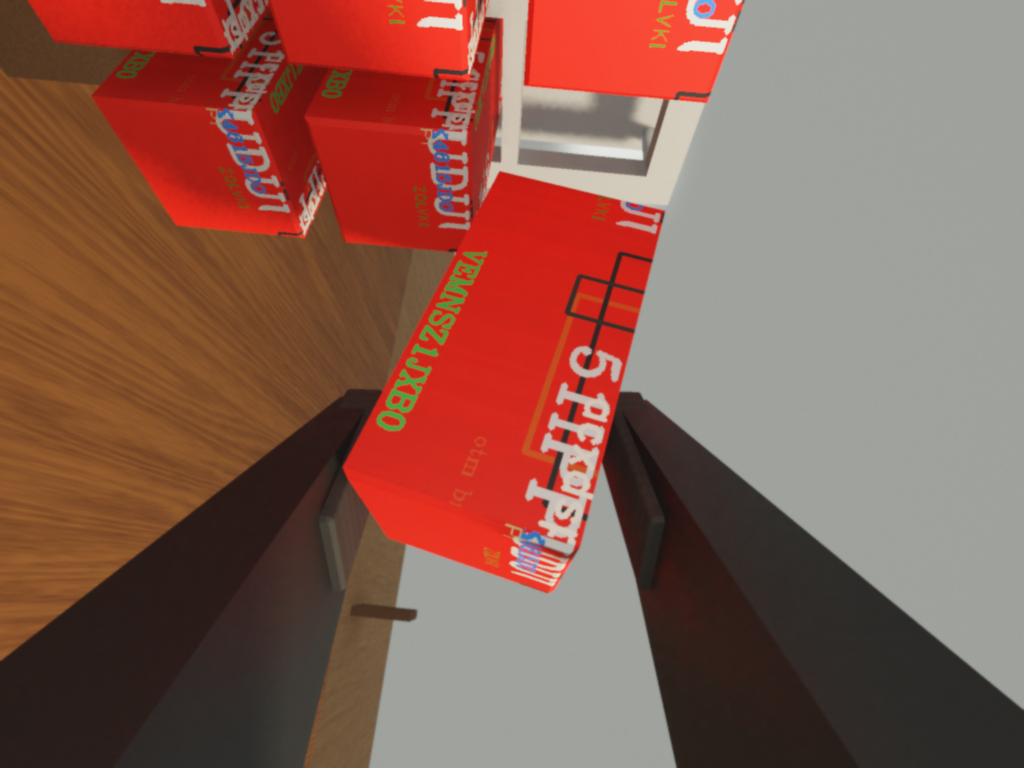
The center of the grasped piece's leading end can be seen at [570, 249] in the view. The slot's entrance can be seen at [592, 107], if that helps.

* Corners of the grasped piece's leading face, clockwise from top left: [505, 173], [659, 210], [624, 312], [503, 279]
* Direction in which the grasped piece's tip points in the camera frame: [0.31, -0.81, 0.49]
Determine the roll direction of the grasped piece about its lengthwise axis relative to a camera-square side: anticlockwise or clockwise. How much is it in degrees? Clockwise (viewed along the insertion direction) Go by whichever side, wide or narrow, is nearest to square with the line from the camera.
8 degrees anticlockwise
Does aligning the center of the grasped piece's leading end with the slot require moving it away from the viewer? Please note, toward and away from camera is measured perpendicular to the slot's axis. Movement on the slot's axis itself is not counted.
No
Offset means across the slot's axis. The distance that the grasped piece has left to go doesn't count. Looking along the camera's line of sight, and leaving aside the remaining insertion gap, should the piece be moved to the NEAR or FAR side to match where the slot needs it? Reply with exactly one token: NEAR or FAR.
NEAR
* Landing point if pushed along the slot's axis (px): [577, 119]
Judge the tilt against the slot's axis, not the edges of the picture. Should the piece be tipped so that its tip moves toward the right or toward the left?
Its tip should move toward the left.
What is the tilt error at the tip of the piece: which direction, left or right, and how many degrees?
Right, 13°
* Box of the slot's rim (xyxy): [517, 20, 689, 176]
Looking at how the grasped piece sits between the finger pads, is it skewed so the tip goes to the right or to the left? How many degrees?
19 degrees right
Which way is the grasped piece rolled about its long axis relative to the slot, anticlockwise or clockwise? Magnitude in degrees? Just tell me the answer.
0 degrees
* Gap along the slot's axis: 45.0 mm
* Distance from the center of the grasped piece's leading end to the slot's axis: 4.7 mm
